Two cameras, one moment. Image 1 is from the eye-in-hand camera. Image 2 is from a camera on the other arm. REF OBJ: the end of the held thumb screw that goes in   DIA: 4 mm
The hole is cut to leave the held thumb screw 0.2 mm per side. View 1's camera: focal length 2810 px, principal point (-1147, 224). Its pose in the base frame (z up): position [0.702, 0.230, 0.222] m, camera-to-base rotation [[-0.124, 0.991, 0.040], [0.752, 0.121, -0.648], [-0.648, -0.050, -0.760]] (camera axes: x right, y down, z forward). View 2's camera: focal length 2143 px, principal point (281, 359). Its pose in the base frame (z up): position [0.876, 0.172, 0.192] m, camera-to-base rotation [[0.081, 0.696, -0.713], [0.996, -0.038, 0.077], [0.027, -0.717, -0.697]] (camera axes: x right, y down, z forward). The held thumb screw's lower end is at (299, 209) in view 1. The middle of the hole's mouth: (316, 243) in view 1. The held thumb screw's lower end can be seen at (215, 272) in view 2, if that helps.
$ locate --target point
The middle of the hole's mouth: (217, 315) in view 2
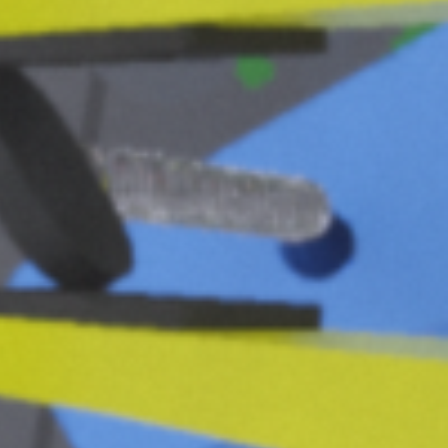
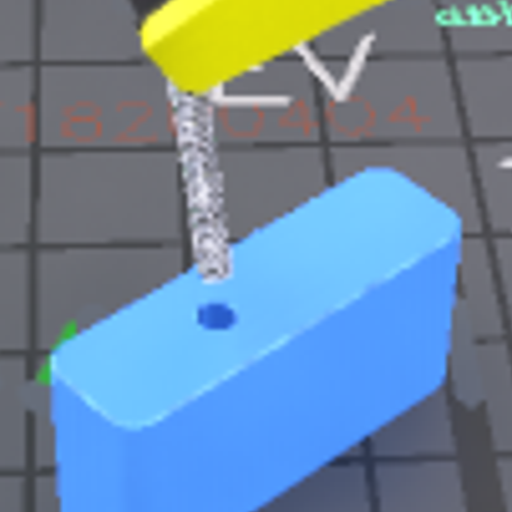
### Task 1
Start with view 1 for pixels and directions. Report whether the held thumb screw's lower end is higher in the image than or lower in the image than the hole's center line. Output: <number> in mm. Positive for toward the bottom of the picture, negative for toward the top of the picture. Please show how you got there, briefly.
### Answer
Leading end at (299, 209), hole at (316, 243)
Gap along the axis ≈ 5.0 mm
Pushed straight in, it lands at (319, 213)
Its miss has a component of 30.0 px toward the top of the picture
Scale that way ≈ 15.72 px/mm
Offset = 30.0 / 15.72 = 1.9 mm
So: -1.9
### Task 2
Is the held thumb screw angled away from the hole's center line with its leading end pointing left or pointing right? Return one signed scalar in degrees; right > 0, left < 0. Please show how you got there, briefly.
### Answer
Leading end at (299, 209)
30 mm back along its center line: (91, 180)
If it were straight, that would be at (157, 179)
The difference has a component of 67.2 px left
At about 19.37 px/mm, that's 67.2 / 19.37 = 3.5 mm
Its back end leans asin(3.5 / 30) = 7° that way, so its leading end points right
So: 7
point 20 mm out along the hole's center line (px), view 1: (229, 228)
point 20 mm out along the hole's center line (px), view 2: (218, 179)
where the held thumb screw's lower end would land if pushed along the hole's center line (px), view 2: (215, 304)
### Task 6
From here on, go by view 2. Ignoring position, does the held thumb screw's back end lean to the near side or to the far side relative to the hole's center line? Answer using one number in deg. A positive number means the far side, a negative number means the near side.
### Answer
-1
